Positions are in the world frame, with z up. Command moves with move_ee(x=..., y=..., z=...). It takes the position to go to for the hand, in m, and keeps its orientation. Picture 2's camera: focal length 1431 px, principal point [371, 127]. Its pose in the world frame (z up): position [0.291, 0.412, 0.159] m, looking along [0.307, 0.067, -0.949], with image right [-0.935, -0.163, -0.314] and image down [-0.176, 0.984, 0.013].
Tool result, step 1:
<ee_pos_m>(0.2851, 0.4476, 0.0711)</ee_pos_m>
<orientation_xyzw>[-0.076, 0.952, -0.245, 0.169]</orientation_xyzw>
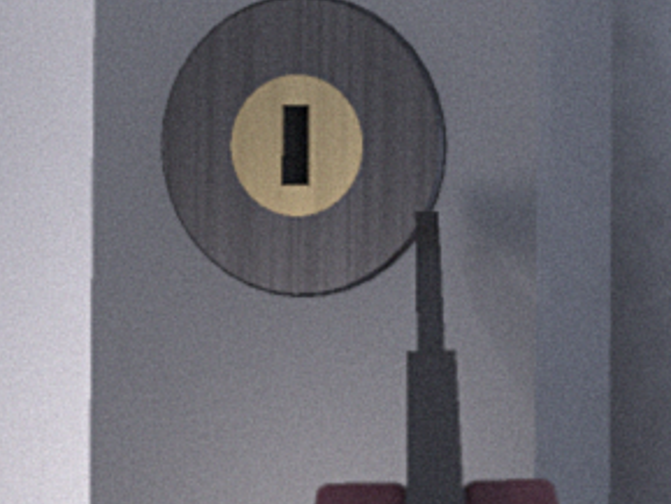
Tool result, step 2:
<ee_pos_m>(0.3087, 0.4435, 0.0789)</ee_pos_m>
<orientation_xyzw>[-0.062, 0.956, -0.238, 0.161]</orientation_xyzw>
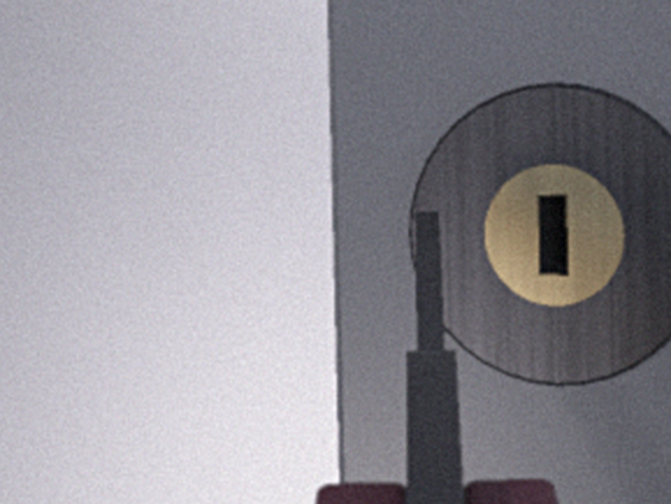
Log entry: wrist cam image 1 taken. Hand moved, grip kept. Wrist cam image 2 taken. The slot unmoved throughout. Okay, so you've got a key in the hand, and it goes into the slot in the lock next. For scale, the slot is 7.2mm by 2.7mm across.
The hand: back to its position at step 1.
move_ee(x=0.2851, y=0.4476, z=0.0711)
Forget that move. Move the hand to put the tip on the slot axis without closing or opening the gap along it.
move_ee(x=0.3005, y=0.4440, z=0.0789)
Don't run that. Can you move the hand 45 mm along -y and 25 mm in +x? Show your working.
Now at (0.3087, 0.4435, 0.0789)
Move by (0.0250, -0.0450, 0.0000)
x: 0.3087 + 0.0250 = 0.3337
y: 0.4435 - 0.0450 = 0.3985
z: 0.0789 + 0.0000 = 0.0789
Answer: move_ee(x=0.3337, y=0.3985, z=0.0789)
